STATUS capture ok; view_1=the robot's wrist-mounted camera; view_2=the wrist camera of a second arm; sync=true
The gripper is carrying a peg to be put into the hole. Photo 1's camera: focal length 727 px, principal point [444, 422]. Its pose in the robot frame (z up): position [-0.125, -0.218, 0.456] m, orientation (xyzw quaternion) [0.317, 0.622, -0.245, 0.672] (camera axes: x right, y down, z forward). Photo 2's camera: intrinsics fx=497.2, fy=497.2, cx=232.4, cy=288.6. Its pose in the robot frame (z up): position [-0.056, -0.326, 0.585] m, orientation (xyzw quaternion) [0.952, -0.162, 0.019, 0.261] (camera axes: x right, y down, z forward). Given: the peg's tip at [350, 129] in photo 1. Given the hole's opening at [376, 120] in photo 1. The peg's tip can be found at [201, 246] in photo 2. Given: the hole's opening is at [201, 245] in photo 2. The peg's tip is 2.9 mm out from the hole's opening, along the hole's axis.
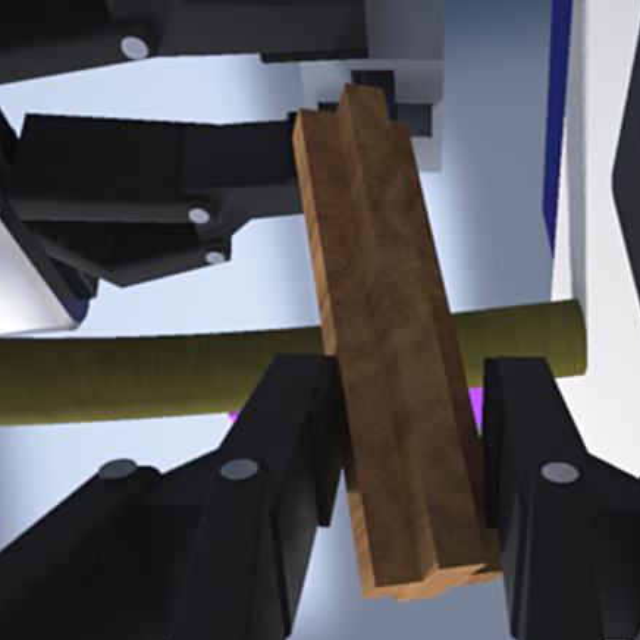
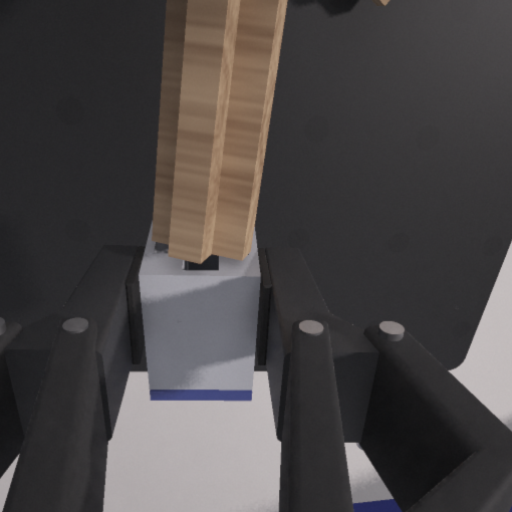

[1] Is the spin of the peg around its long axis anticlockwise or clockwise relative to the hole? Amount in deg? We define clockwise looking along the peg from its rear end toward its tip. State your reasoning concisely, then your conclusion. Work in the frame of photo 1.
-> Across its tip, its midline runs from [295, 122] to [401, 136]
Matched to the hole, that would run from [295, 136] to [404, 122]
So it's rolled about 19° clockwise
Answer: 19° clockwise

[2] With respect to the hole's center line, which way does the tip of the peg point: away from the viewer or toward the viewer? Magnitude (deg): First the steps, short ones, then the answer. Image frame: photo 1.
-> If it were straight, the peg would be seen about 40° from end-on
It's seen about 45° from end-on
Its rear end leans 45 - 40 = 5° away from the viewer, so its tip points toward the viewer
Answer: 5° toward

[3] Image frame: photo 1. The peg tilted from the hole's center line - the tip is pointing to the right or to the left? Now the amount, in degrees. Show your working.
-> Tip at [350, 129]
50 mm back along its center line: [388, 329]
If it were straight, that would be at [335, 318]
The difference has a component of 53.9 px to the right
At about 5.39 px/mm, that's 53.9 / 5.39 = 10.0 mm
Its rear end leans asin(10.0 / 50) = 12° that way, so its tip points to the left
Answer: 12° left

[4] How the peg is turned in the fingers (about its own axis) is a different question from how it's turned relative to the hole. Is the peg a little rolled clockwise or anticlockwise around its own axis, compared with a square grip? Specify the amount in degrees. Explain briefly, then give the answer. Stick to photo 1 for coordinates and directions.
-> Across its tip, its midline runs from [295, 122] to [401, 136]
Square in the fingers, that would run from [295, 137] to [404, 122]
So it's rolled about 19° clockwise
Answer: 19° clockwise
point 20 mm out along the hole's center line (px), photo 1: [372, 187]
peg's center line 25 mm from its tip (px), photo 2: [212, 143]
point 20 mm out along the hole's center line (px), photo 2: [201, 172]
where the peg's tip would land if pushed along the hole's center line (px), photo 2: [201, 256]
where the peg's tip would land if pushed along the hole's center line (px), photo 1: [351, 120]

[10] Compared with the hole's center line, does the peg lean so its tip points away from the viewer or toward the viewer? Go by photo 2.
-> toward

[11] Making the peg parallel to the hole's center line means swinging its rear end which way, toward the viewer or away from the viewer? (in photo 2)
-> toward
